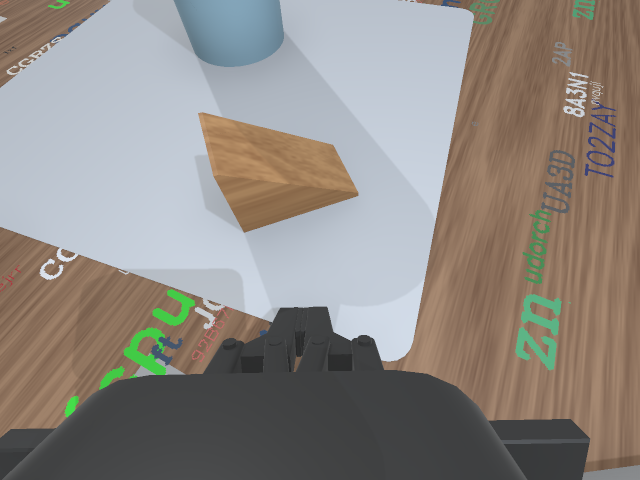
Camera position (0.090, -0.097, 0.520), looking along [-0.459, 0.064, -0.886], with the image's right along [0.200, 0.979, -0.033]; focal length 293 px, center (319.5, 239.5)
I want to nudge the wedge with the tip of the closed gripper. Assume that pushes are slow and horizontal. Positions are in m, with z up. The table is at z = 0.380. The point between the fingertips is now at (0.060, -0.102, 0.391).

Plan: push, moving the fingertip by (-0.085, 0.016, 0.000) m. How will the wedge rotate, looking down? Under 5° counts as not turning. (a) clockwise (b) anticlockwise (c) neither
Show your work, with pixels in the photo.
The push goes from (304, 318) to (305, 166).
In the photo, it goes mostly up.
The center of mass is at (270, 174). Projected to the push's height, it's at (272, 180).
The push's line passes right of the center of mass.
Pushing up, right of the center of mass, turns it counterclockwise.
Answer: b

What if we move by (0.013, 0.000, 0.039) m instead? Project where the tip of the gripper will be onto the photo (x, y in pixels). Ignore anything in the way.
(301, 334)

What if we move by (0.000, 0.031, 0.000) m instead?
(371, 304)

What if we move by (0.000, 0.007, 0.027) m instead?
(317, 297)
